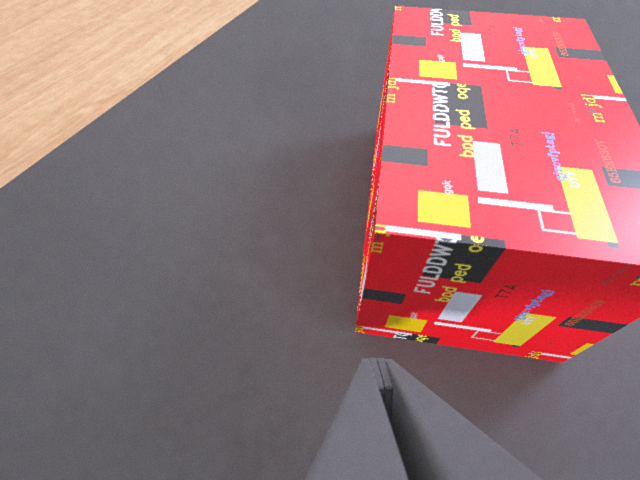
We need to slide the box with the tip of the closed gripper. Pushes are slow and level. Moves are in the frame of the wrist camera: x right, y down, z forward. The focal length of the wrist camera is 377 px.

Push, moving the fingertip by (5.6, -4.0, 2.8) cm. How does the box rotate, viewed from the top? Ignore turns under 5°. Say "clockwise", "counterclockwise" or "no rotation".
counterclockwise
